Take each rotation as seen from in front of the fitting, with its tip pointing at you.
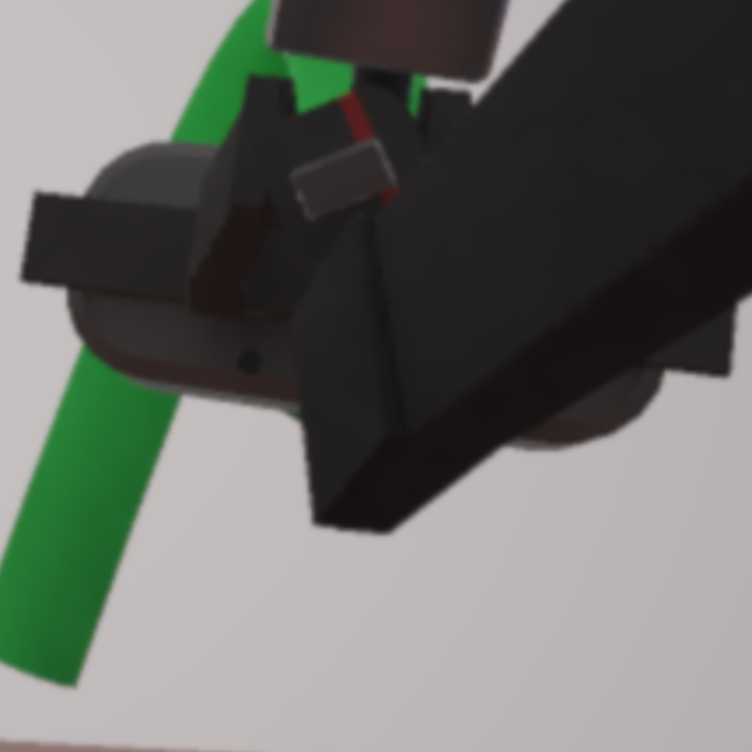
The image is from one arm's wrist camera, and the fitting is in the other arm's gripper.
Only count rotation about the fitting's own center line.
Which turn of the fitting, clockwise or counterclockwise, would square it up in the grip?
Clockwise
